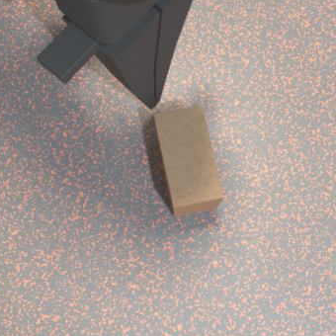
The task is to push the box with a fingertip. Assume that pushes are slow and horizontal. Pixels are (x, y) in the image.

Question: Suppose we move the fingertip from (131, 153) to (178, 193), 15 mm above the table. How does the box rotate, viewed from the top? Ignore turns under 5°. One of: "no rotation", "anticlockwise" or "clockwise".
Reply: anticlockwise
